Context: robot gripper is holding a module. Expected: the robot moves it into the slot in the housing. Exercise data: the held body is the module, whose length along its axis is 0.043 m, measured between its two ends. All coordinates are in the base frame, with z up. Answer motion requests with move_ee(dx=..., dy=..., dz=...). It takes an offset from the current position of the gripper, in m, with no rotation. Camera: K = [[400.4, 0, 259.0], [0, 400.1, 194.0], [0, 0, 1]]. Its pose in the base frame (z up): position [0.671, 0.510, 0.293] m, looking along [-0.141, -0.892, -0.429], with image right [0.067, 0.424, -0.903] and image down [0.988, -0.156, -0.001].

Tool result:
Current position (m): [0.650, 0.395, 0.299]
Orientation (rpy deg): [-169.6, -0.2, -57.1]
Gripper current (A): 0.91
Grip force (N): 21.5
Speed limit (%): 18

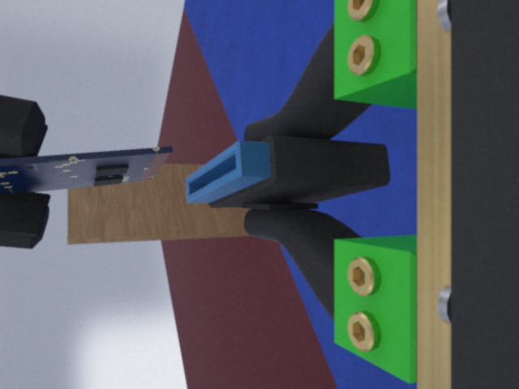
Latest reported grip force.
21.5 N
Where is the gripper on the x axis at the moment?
0.650
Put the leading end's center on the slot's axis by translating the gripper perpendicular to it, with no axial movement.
move_ee(dx=0.008, dy=0.022, dz=0.000)
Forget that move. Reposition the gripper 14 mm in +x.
move_ee(dx=0.014, dy=0.000, dz=0.000)
